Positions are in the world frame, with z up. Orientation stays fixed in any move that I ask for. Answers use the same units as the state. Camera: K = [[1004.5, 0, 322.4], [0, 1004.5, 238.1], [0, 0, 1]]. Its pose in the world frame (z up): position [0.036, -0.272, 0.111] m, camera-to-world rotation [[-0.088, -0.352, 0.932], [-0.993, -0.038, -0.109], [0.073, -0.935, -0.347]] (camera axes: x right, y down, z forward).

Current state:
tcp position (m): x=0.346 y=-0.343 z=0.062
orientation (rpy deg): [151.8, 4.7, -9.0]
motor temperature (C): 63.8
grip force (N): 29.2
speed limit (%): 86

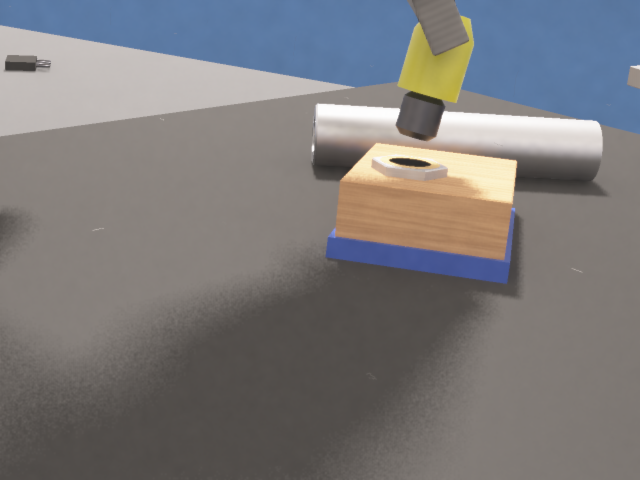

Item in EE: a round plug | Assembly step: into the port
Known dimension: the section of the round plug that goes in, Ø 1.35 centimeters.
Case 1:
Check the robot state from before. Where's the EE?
x=0.346 y=-0.343 z=0.062

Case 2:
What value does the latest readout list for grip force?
29.2 N

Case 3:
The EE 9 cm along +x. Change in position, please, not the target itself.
x=0.090 y=0.000 z=0.000
